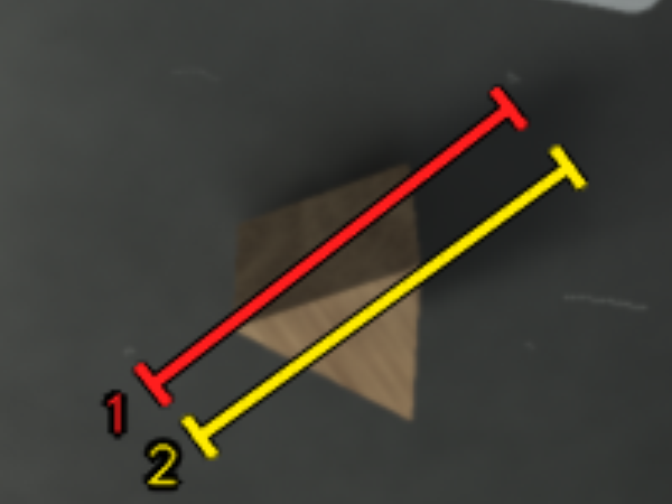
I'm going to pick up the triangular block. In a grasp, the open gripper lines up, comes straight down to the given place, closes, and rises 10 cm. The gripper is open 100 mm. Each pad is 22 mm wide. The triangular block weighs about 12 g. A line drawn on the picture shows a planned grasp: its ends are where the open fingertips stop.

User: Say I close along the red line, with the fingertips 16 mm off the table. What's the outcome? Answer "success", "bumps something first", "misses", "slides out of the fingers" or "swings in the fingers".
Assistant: success
